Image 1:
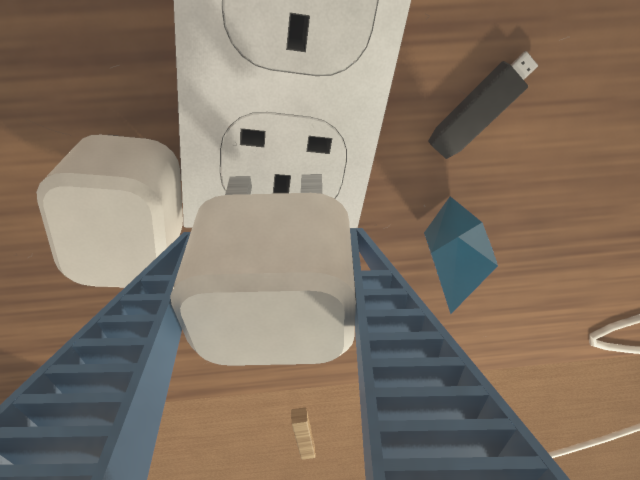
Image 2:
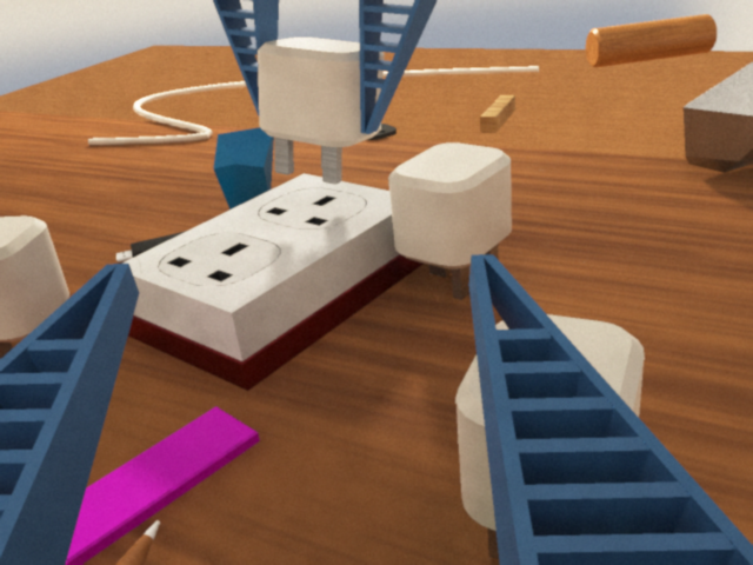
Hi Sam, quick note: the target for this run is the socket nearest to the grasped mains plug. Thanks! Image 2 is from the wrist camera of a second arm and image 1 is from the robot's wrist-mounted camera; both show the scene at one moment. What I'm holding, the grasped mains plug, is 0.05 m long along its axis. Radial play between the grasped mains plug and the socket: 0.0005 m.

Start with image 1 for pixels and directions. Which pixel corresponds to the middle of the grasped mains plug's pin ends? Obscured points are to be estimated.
(279, 203)

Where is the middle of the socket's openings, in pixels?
(283, 167)

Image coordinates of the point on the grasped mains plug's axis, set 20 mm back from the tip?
(275, 246)

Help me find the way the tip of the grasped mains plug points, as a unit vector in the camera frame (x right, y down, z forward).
[0.00, -0.69, 0.73]

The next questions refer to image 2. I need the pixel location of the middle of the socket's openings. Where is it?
(312, 207)

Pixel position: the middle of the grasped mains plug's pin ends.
(320, 172)

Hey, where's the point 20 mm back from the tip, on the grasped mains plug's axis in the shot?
(321, 122)

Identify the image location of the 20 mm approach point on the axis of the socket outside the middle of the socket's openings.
(305, 160)

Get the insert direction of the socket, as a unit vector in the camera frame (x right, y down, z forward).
[0.09, 0.88, 0.47]

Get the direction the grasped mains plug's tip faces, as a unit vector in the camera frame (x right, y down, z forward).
[-0.04, 0.91, 0.41]

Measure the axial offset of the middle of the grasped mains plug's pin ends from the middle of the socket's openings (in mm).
13.0

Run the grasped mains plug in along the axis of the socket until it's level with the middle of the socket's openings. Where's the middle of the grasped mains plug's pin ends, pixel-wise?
(324, 201)

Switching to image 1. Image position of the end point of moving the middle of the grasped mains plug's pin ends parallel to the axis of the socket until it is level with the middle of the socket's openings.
(279, 184)

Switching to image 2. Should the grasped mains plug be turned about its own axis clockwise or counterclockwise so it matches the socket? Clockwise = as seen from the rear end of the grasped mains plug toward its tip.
Clockwise

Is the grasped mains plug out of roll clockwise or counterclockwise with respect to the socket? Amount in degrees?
10.3 degrees counterclockwise

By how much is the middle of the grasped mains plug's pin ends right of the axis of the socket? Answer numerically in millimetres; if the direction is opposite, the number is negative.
5.4

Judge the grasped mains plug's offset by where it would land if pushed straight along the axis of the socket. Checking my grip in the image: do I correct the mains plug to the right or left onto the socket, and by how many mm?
Left, 5.4 mm

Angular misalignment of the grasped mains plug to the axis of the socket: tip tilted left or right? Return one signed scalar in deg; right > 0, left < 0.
-8.2

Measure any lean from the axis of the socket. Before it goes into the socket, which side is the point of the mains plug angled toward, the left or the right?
It's angled toward the left.

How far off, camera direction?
4.0 mm too far from the camera.

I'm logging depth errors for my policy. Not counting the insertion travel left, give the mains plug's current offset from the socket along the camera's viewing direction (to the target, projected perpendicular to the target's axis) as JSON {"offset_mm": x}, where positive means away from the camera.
{"offset_mm": 4.0}

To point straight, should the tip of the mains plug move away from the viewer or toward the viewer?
away

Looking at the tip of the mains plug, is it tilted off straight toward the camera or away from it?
Toward

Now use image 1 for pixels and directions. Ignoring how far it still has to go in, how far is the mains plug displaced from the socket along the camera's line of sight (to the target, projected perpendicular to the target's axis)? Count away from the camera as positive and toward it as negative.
+6.5 mm

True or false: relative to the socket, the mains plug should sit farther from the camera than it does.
False
